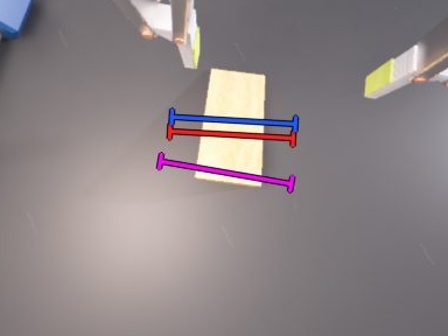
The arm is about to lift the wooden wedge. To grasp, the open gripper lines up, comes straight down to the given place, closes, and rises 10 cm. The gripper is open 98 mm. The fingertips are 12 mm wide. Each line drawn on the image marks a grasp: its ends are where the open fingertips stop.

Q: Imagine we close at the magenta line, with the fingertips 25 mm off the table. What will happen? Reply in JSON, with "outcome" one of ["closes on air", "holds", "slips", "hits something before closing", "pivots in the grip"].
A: {"outcome": "holds"}
